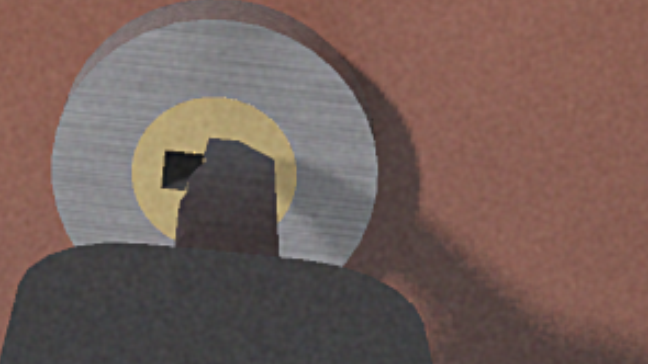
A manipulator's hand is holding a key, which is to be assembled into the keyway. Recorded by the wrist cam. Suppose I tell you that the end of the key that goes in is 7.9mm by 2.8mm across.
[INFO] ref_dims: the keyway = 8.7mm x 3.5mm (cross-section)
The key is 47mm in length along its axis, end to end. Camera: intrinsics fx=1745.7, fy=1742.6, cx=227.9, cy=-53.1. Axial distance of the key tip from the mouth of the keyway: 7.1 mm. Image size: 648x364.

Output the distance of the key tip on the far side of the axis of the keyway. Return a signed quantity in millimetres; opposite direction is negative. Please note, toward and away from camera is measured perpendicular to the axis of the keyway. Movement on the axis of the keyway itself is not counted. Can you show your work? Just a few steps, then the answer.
Leading end at [222, 155], keyway at [214, 174]
Gap along the axis ≈ 7.1 mm
Pushed straight in, it lands at [225, 122]
Its miss has a component of 52.8 px closer to the camera
Scale that way ≈ 11.11 px/mm
Offset = 52.8 / 11.11 = 4.8 mm
Final answer: -4.8
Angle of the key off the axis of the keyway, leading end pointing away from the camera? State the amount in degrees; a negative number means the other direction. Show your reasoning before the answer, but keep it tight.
Leading end at [222, 155]
30 mm back along its center line: [218, 345]
If it were straight, that would be at [205, 337]
The difference has a component of 6.5 px farther from the camera
At about 14.31 px/mm, that's 6.5 / 14.31 = 0.5 mm
Its back end leans asin(0.5 / 30) = 1° that way, so its leading end points closer to the camera
Final answer: -1
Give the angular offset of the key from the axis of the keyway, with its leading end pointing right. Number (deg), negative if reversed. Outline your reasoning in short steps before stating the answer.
Leading end at [222, 155]
30 mm back along its center line: [218, 345]
If it were straight, that would be at [205, 337]
The difference has a component of 13.9 px right
At about 15.9 px/mm, that's 13.9 / 15.9 = 0.9 mm
Its back end leans asin(0.9 / 30) = 2° that way, so its leading end points left
Final answer: -2
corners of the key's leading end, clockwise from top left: [209, 137], [238, 140], [235, 172], [205, 169]
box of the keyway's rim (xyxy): [160, 149, 267, 199]
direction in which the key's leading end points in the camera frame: [0.00, -0.29, 0.96]
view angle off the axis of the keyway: 23°
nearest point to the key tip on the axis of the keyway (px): [210, 209]
